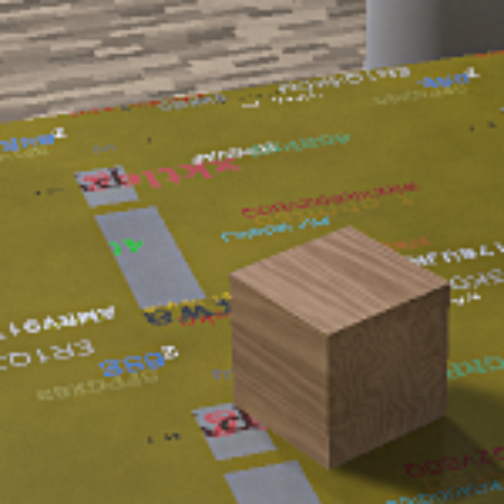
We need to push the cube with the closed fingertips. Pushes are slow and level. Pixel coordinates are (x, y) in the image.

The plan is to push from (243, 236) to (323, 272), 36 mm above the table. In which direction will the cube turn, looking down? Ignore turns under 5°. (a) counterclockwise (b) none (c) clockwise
c
